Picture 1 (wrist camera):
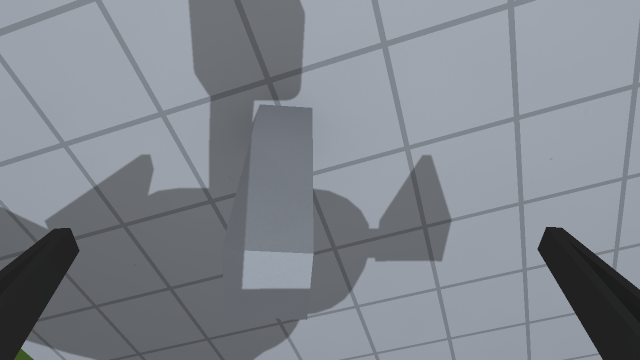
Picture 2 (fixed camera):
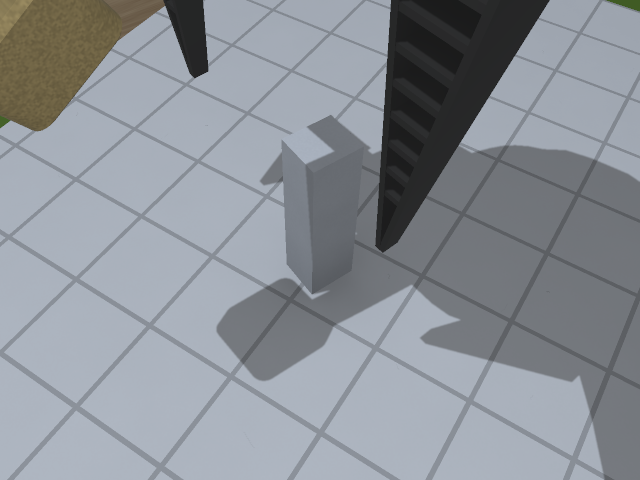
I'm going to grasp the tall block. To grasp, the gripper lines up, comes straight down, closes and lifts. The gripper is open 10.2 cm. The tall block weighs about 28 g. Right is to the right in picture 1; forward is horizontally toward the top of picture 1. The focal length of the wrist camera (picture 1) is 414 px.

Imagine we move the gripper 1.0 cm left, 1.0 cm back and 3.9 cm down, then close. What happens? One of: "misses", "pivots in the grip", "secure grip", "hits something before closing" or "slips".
secure grip
